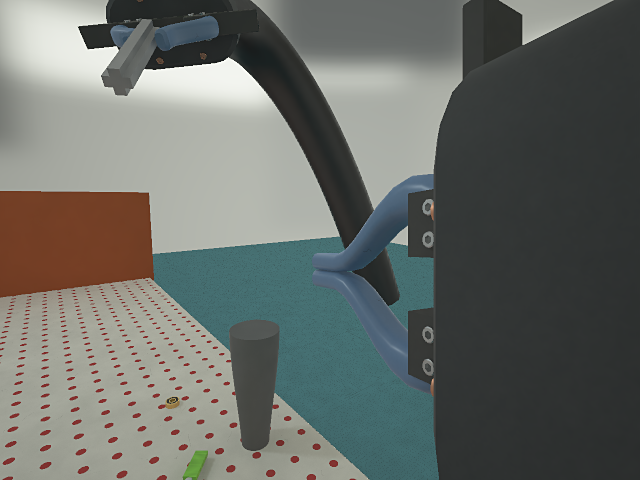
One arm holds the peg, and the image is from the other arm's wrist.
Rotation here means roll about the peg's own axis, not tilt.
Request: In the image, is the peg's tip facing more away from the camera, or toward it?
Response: Toward
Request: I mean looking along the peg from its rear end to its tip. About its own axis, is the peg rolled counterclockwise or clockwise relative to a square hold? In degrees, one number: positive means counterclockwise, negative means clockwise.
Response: +10
